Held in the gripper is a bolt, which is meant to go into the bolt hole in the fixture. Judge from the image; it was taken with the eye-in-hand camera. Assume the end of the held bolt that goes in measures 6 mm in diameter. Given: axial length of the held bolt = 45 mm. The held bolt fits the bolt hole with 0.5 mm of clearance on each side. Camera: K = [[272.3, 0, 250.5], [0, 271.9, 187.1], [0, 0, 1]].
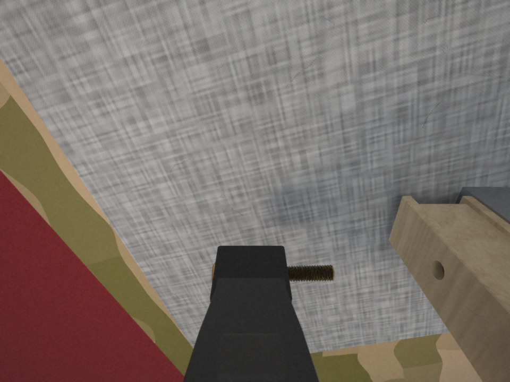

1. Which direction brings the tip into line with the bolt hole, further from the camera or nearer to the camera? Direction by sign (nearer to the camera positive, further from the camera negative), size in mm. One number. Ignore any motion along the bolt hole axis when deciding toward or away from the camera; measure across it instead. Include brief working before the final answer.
Tip at [332, 272], bolt hole at [437, 270]
Gap along the axis ≈ 39.1 mm
Pushed straight in, it lands at [437, 273]
Its miss has a component of 1.1 px further from the camera
Scale that way ≈ 1.75 px/mm
Offset = 1.1 / 1.75 = 0.6 mm
=> +0.6
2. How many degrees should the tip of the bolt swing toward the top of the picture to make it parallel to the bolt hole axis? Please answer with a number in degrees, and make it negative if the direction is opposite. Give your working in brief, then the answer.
Tip at [332, 272]
10 mm back along its center line: [305, 273]
If it were straight, that would be at [305, 272]
The difference has a component of 0.6 px toward the bottom of the picture
At about 2.8 px/mm, that's 0.6 / 2.8 = 0.2 mm
Its back end leans asin(0.2 / 10) = 1° that way, so its tip points toward the top of the picture
=> -1
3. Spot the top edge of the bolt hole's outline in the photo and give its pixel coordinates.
[435, 260]
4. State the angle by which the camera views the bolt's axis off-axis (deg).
76
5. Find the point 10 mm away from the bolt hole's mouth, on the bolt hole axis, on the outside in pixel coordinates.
[410, 270]
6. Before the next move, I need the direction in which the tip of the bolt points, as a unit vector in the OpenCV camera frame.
[1.00, -0.03, -0.03]
